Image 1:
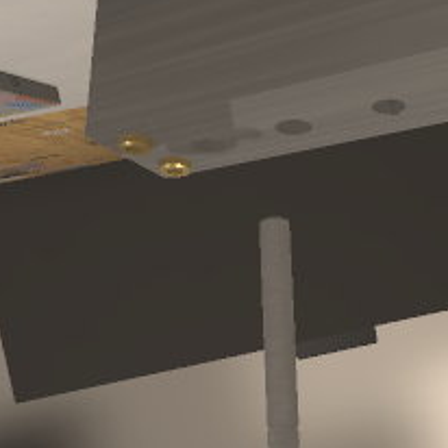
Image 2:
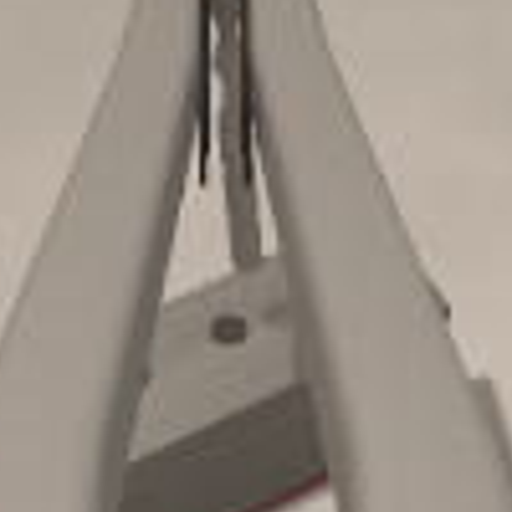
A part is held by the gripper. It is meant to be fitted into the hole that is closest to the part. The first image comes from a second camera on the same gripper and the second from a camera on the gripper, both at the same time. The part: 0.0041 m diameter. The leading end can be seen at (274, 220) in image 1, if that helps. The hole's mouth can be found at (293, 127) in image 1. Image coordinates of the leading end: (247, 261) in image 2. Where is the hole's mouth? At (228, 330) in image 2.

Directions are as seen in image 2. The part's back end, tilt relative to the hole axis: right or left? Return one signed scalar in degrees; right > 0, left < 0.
-3
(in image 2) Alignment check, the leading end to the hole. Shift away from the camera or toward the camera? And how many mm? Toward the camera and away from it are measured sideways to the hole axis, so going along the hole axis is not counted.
2.0 mm toward
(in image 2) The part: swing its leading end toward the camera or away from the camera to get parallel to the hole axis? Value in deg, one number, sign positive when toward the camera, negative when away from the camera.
0
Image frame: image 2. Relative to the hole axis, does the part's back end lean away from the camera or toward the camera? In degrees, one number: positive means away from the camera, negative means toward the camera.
0
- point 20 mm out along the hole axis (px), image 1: (292, 265)
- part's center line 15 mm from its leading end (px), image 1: (278, 328)
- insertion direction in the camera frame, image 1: [0.02, -0.95, 0.32]
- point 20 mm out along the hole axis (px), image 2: (227, 243)
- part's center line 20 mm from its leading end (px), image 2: (238, 167)
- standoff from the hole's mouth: 13.1 mm
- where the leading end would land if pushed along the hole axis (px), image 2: (247, 317)
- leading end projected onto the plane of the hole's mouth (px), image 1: (275, 132)
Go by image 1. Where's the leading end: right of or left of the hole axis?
left
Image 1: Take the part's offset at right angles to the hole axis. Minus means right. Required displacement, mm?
-2.5 mm
